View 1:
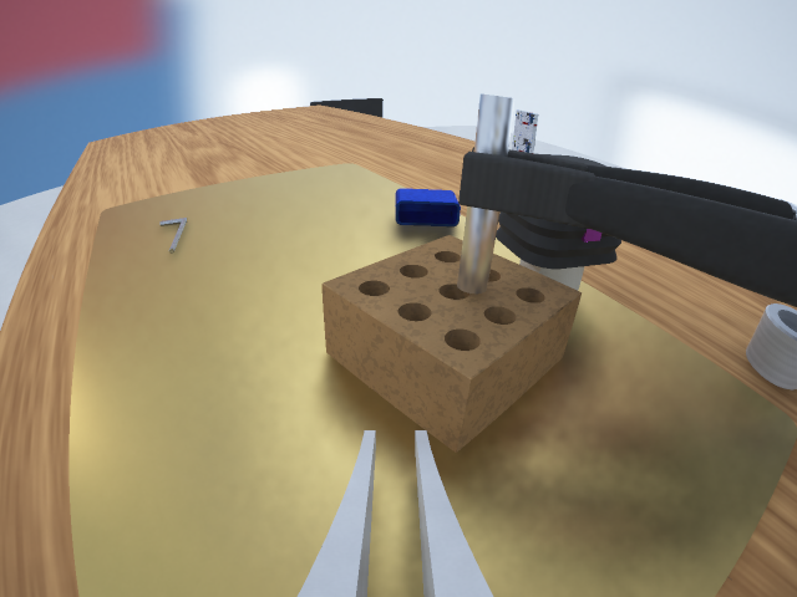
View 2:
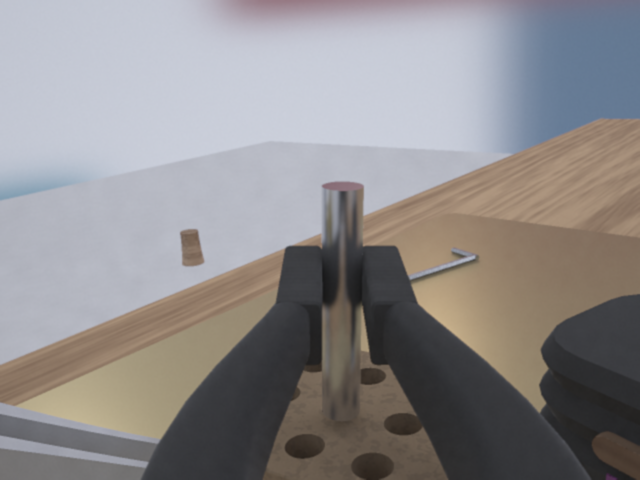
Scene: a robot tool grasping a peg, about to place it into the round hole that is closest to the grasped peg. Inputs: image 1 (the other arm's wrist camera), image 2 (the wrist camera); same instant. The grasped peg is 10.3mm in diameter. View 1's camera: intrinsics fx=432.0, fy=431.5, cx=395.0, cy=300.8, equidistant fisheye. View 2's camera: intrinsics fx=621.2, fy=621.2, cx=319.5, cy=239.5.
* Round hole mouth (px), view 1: [454, 291]
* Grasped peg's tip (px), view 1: [471, 286]
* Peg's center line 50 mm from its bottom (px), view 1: [492, 137]
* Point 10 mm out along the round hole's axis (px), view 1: [457, 265]
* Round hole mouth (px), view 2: [339, 407]
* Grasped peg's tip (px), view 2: [341, 410]
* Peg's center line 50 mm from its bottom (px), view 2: [342, 235]
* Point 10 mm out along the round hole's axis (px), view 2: [337, 376]
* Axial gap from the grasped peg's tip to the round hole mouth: 3 mm
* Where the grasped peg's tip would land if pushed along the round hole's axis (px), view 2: [341, 419]
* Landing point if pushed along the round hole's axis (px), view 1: [470, 294]

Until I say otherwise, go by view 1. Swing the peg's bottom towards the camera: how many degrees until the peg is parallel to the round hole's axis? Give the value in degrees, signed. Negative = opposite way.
-4

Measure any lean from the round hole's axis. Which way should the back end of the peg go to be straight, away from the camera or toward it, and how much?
Toward the camera, 4 degrees.

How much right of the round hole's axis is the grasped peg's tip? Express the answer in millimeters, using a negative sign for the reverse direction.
6

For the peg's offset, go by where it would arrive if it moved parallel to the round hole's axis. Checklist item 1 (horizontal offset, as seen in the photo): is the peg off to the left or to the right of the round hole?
Right

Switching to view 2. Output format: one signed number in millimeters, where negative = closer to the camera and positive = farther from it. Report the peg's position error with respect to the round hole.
-6
